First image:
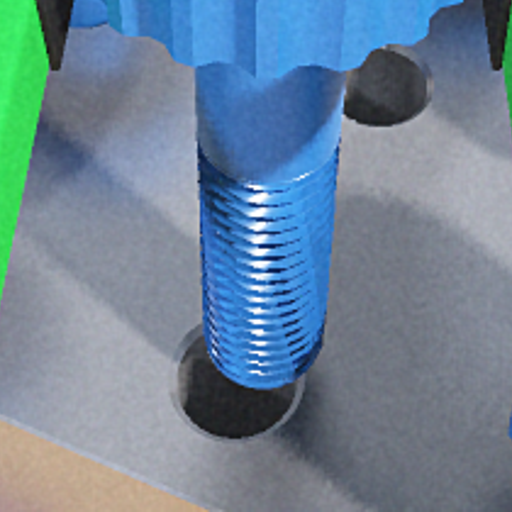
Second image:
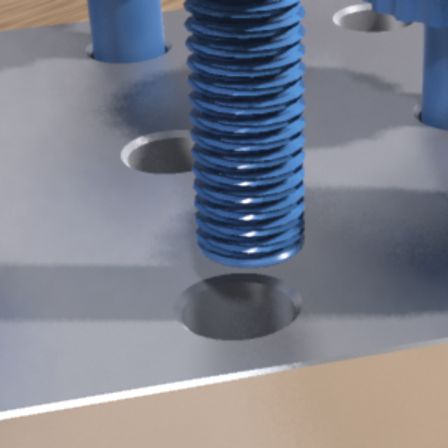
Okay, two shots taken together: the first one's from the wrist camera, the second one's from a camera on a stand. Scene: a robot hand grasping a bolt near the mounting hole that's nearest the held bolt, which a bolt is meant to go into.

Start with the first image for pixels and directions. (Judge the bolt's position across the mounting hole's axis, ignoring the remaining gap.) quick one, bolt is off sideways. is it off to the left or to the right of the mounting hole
to the right

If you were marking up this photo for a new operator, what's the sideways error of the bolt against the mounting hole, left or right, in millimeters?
Right, 5 mm

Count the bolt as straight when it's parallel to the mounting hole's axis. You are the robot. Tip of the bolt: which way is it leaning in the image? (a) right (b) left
b

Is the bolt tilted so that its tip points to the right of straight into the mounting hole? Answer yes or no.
no

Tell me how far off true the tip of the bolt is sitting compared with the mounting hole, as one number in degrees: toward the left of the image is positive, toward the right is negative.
2°

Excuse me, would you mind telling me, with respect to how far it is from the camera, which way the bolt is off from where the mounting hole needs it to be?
Too far from the camera
